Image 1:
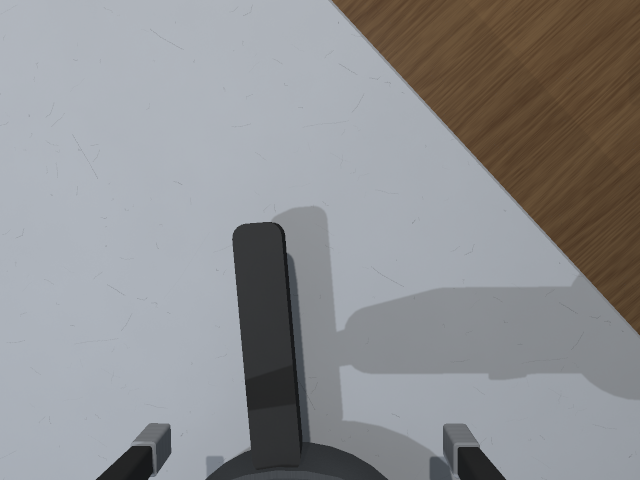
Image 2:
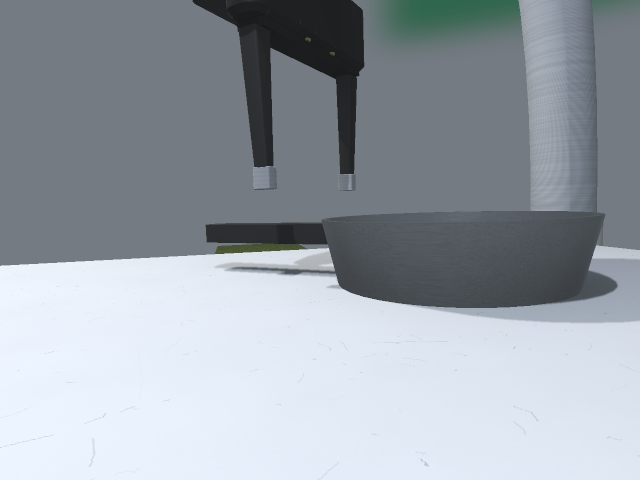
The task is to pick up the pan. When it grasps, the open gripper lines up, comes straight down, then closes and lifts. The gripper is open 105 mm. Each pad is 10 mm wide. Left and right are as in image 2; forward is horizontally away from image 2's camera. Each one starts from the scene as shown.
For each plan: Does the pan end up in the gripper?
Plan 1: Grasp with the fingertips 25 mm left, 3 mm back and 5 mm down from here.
No.
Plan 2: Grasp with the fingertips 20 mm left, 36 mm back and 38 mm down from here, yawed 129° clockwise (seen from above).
No.
